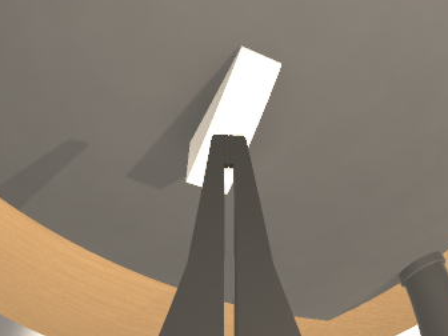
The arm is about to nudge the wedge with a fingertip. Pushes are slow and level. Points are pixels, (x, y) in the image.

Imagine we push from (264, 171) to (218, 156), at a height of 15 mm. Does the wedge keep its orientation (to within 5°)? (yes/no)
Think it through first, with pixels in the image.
In the image, it goes mostly left.
The center of mass is at (225, 131).
The push's line passes below the center of mass.
Pushing left, below the center of mass, turns it clockwise.
Answer: no
